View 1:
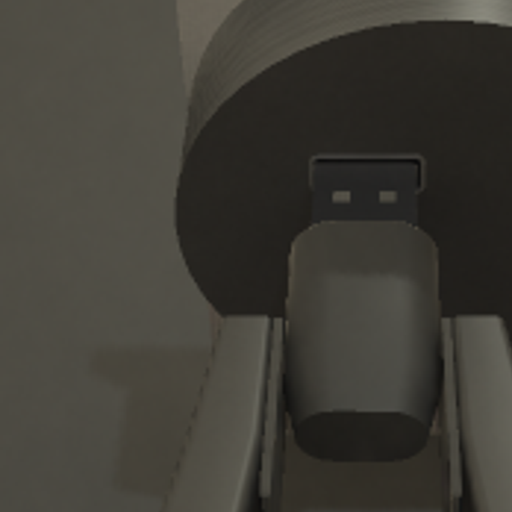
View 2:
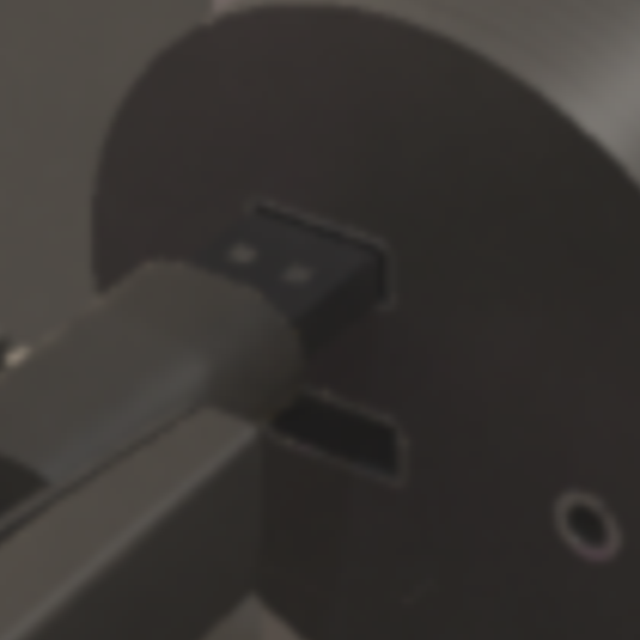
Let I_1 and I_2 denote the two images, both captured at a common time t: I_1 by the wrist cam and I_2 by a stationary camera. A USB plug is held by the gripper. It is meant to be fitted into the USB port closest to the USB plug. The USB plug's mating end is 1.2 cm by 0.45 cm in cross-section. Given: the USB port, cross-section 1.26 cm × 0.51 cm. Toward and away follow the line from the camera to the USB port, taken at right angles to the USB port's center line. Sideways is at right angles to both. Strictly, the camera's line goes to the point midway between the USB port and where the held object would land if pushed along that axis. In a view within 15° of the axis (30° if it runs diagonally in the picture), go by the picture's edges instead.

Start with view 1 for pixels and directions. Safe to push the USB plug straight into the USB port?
Yes. It's lined up and straight, so guide it straight in.
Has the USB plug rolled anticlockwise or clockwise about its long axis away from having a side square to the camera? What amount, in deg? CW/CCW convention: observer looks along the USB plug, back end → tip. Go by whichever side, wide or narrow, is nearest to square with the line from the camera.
anticlockwise, 0.8 degrees
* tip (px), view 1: [365, 176]
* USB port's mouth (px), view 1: [367, 174]
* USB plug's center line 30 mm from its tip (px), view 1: [362, 377]
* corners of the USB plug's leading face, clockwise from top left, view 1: [314, 162], [416, 162], [415, 190], [315, 189]
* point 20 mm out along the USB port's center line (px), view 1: [366, 301]
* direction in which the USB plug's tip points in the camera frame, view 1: [0.01, -0.63, 0.77]
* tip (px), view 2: [316, 255]
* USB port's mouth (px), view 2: [320, 253]
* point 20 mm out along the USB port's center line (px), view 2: [160, 380]
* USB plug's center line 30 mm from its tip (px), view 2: [68, 448]
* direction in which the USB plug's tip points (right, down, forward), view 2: [0.62, -0.34, 0.71]
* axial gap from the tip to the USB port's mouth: 0.2 mm
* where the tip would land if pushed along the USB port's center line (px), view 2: [317, 253]
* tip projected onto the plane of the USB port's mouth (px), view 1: [365, 175]
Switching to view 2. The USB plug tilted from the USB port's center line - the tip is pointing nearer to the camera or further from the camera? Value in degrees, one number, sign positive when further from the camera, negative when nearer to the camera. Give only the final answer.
-0.2
